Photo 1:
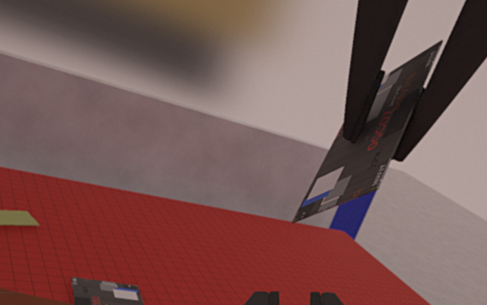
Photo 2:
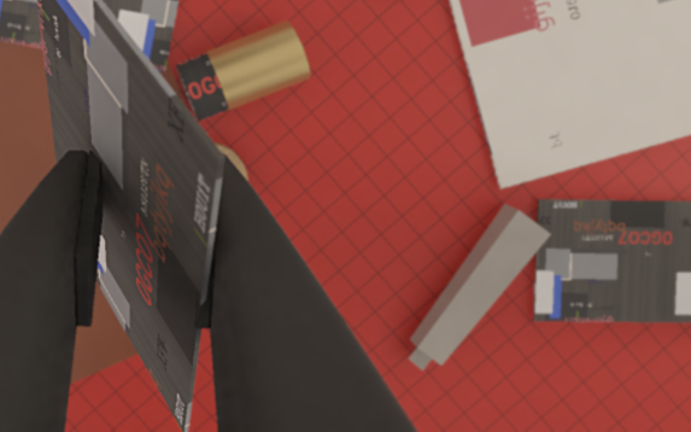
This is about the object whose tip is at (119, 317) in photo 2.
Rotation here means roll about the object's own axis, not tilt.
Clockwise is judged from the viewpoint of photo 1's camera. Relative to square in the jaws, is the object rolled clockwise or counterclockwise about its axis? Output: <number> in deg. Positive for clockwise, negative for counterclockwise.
30
